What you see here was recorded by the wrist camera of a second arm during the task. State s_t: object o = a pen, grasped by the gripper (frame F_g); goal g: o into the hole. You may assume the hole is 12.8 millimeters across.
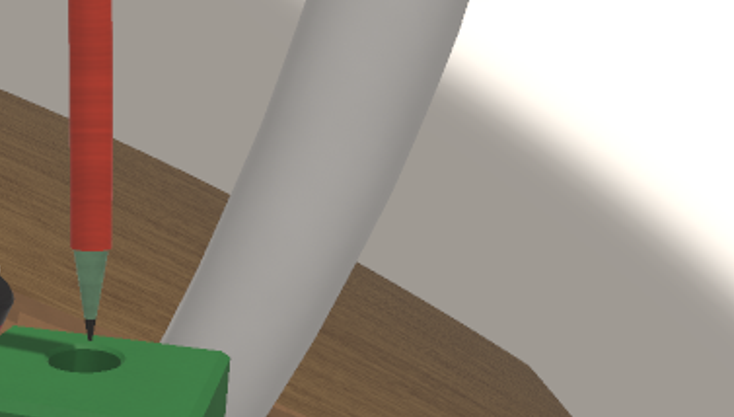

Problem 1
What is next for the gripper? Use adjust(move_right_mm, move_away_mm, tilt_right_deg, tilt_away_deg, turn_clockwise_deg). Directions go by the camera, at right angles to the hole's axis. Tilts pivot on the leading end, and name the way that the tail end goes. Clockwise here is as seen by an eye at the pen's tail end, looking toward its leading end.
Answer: adjust(-0.9, -1.2, 0, 0, 0)
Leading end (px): (90, 340)
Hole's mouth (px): (84, 357)
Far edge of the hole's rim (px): (84, 345)
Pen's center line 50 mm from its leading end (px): (90, 47)
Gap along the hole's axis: 3 mm
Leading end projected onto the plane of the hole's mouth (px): (89, 355)
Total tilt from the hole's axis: 0°
